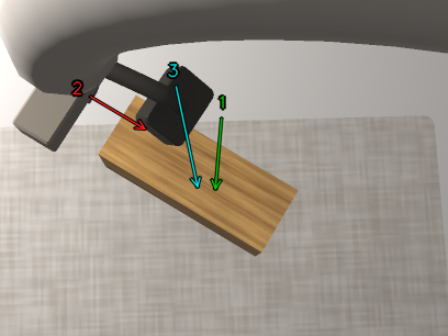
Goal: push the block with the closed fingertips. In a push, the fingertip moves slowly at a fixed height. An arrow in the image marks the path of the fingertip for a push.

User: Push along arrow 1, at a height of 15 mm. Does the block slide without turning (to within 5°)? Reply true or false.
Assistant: false
